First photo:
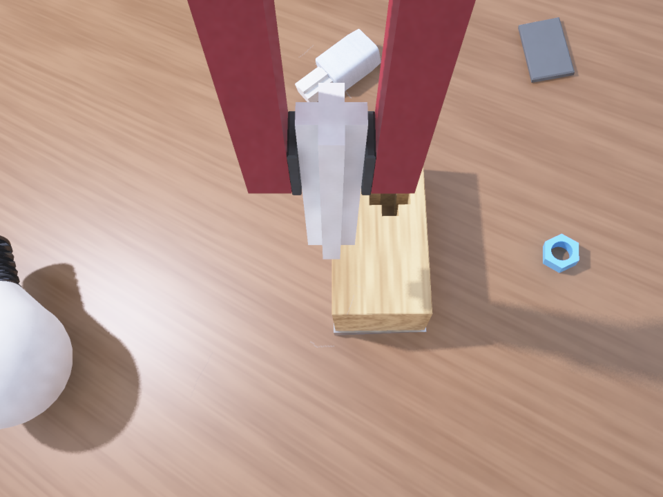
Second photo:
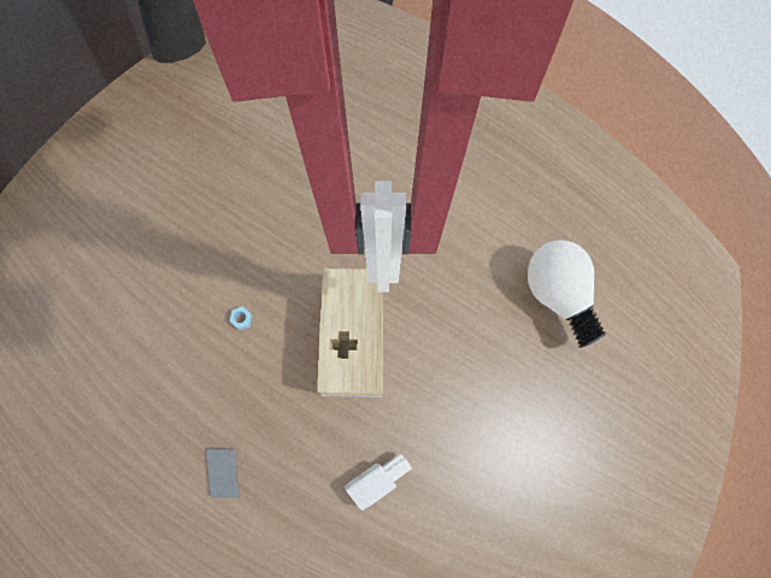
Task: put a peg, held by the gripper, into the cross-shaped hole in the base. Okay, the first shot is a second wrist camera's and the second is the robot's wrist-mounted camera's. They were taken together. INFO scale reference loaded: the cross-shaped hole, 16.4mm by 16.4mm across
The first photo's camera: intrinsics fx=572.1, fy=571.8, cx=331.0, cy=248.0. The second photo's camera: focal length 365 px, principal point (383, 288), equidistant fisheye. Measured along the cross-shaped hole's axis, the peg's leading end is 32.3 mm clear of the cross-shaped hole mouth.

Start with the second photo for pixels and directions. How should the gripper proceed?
Tilt the peg's tail end 3 degrees right, pivoting on its tip. Shift the peg 2.25 cm left and 2.82 cm toward the camera. Then slide it straight in.
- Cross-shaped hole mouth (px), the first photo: (389, 197)
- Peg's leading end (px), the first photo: (331, 237)
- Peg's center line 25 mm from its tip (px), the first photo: (331, 205)
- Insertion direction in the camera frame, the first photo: [0.05, 0.34, 0.94]
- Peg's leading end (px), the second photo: (383, 277)
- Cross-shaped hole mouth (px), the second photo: (343, 344)
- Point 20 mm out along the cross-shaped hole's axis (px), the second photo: (341, 337)
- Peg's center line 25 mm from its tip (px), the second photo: (383, 257)
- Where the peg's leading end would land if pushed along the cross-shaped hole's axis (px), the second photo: (380, 297)
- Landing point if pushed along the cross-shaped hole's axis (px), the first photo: (335, 267)

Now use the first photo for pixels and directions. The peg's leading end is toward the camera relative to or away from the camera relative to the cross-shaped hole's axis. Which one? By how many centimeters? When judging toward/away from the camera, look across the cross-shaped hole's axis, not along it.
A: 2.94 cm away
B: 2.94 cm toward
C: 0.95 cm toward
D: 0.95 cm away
B
